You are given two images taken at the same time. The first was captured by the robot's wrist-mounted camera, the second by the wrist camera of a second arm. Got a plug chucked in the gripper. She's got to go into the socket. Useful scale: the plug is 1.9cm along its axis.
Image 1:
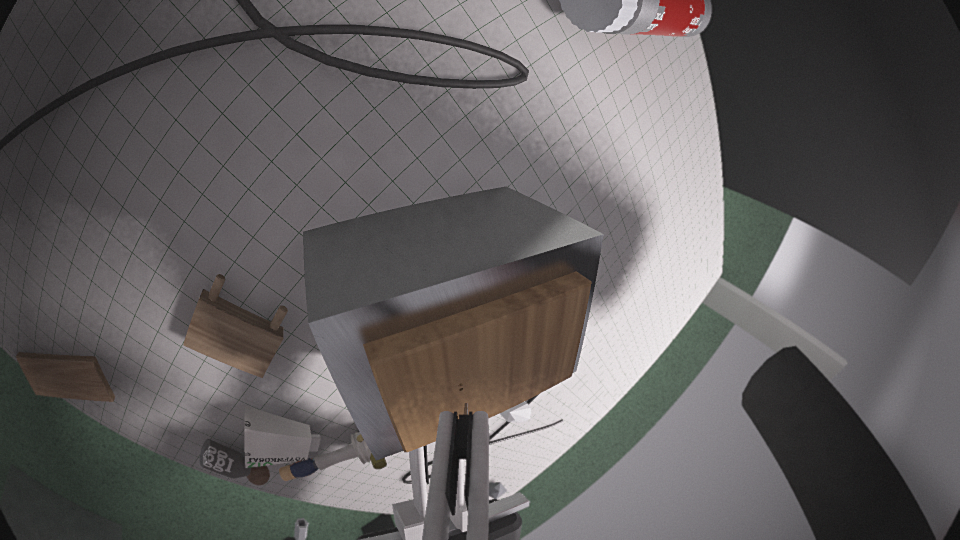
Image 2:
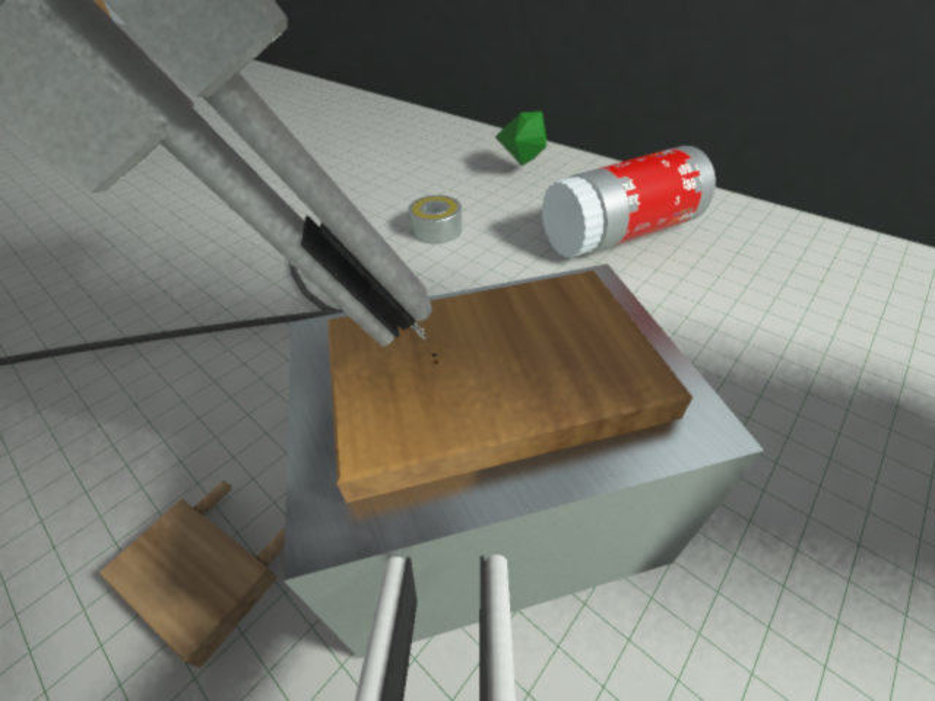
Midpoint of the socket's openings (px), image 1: (461, 387)
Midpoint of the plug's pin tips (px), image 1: (466, 406)
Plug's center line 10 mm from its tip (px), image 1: (464, 430)
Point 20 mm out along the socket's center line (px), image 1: (489, 430)
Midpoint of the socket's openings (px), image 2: (435, 358)
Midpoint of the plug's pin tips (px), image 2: (423, 335)
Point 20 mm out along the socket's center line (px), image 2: (427, 296)
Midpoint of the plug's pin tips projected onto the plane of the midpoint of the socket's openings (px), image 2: (426, 359)
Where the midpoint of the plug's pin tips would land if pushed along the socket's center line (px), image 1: (455, 389)
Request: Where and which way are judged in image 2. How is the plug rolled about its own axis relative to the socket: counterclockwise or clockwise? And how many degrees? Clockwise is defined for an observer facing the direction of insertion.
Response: Hard to tell from this view: probably between 6° clockwise and 28° counterclockwise. I'd look again from closer, or from another side.
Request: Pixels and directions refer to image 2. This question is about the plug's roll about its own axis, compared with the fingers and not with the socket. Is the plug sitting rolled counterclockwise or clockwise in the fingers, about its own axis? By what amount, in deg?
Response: Hard to tell from this view: somewhere between 26° clockwise and 8° counterclockwise. A closer look or another angle would help.
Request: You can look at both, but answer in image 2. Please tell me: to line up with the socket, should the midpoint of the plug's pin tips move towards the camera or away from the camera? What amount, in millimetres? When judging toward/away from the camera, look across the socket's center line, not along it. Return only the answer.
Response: 0.0 mm
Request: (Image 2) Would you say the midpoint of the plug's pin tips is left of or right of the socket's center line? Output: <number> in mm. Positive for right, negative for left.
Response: -2.1
